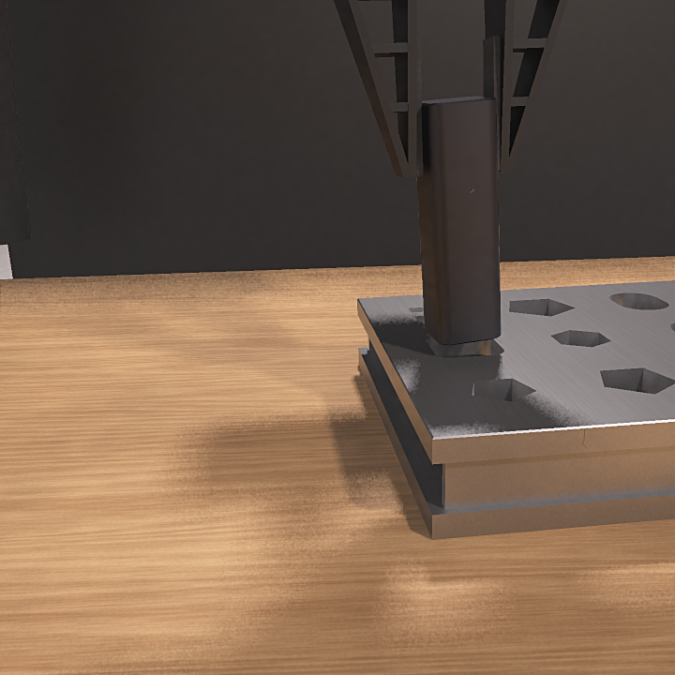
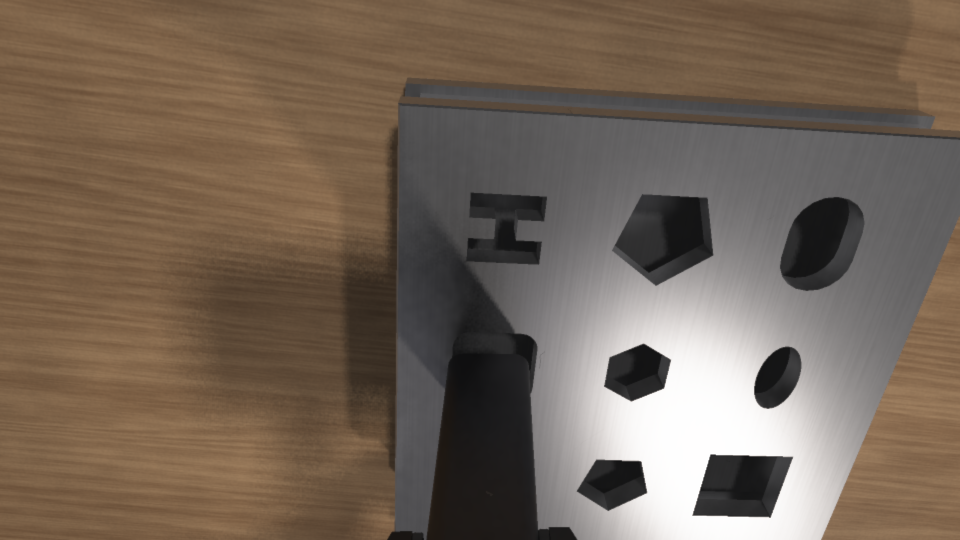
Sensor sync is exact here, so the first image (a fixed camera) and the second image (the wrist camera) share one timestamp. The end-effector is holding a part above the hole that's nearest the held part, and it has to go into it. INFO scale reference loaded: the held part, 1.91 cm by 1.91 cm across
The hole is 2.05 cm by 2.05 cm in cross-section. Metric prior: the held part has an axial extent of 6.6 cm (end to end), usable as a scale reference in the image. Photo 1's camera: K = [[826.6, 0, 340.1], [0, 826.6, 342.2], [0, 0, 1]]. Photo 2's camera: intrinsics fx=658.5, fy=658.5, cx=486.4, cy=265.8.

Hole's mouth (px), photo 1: (464,345)
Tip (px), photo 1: (462,333)
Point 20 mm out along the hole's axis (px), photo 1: (465,280)
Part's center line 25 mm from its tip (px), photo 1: (459,249)
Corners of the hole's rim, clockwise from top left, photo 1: (423,337), (488,333), (508,354), (438,358)
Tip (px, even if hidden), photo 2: (488,385)
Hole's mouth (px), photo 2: (493,367)
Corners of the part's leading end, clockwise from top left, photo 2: (449,354), (527,354), (525,414), (452,414)
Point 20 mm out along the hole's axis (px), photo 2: (497,422)
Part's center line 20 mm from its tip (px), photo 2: (486,443)
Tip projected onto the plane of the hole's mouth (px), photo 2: (488,373)
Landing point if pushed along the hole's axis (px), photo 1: (462,347)

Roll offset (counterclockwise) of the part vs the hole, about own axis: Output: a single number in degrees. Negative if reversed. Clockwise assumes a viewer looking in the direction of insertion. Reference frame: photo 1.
5

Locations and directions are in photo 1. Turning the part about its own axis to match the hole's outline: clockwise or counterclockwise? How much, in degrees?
5° clockwise

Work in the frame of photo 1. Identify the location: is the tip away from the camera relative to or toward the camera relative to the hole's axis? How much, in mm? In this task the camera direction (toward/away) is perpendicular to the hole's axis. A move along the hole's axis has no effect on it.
2 mm toward

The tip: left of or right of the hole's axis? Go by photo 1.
Left

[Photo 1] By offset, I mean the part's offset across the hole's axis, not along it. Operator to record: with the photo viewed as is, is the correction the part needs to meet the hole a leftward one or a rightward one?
Rightward

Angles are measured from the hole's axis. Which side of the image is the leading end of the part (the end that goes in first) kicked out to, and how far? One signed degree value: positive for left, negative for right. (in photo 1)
-3°

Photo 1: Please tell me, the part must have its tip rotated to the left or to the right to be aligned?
To the left.

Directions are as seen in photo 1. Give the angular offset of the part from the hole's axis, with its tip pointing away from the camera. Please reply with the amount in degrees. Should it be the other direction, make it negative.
2

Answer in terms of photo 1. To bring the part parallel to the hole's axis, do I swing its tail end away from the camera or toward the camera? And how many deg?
2° away

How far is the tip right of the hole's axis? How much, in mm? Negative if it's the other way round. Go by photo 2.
-1

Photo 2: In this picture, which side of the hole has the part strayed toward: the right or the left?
It has strayed toward the left.

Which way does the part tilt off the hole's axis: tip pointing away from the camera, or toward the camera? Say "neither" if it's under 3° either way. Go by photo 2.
neither
